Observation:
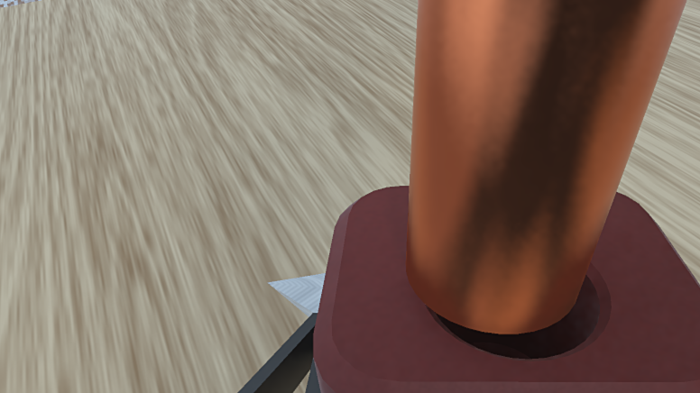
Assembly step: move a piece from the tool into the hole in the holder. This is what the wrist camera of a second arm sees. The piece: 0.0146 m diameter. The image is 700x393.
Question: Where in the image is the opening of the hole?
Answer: (512, 283)
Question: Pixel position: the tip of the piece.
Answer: (487, 285)
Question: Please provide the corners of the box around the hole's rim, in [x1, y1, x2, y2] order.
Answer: [428, 232, 601, 352]
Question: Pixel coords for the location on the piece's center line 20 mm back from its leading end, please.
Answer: (533, 51)
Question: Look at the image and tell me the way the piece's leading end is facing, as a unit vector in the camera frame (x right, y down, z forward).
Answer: [-0.03, 0.79, 0.61]
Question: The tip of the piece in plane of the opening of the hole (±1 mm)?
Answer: Yes
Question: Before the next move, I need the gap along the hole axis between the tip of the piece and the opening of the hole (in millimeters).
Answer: 0.4 mm
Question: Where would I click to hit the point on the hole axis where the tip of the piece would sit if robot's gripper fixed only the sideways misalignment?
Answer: (513, 280)
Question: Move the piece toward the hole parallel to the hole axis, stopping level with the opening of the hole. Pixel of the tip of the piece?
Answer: (486, 288)
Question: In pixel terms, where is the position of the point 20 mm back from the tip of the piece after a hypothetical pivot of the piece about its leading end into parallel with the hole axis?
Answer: (521, 53)
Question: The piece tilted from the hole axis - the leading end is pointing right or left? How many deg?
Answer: Left, 2°
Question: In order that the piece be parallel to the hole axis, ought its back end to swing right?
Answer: No
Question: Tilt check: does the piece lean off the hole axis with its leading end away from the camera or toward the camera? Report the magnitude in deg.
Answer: Toward, 2°
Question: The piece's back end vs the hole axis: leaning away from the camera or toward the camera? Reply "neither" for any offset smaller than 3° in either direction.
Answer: neither
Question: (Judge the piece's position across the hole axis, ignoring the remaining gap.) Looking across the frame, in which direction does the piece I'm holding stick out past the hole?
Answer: To the left.
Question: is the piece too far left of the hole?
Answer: yes
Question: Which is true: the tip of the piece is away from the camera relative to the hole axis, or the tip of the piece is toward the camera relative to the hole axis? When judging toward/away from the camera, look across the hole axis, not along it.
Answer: Toward
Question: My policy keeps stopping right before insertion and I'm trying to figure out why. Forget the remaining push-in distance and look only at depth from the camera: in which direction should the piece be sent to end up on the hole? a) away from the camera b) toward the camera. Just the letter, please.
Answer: a
